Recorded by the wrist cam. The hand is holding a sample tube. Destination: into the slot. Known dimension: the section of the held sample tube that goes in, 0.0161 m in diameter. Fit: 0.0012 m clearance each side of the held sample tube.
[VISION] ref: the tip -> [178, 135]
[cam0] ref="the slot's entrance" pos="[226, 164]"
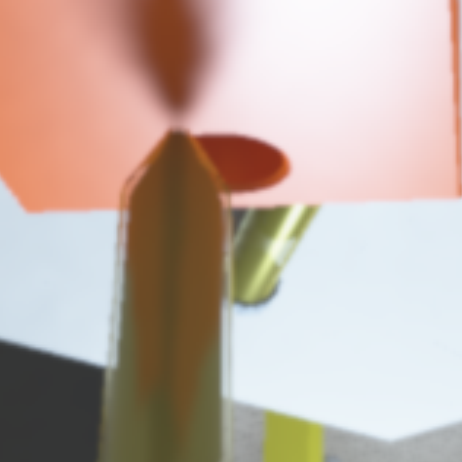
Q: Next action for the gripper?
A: Swing the sample tube's rear end 20° away from the viewer, pivoting on its tip. Shift the sample tube 7.8 mm to the right and 11.6 mm away from the viewer. Then guide it straight in.
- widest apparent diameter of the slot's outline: 114 px
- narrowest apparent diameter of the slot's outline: 54 px
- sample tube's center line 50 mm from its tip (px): [168, 397]
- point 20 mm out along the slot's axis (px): [219, 279]
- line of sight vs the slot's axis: 62°
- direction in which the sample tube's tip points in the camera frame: [-0.02, -0.76, 0.65]
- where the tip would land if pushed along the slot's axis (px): [179, 125]
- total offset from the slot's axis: 14.0 mm
